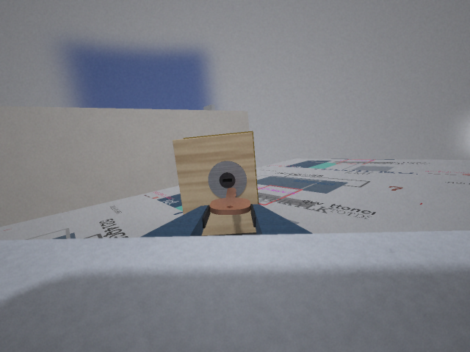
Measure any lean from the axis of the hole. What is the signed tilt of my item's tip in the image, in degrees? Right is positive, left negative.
-3°
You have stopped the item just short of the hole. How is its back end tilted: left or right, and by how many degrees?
Right, 3°
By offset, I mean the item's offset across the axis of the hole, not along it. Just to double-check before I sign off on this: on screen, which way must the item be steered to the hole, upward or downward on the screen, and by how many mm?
Upward, 7 mm
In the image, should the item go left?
Yes
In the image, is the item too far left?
No
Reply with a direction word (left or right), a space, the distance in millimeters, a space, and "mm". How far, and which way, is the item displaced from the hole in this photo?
right 4 mm
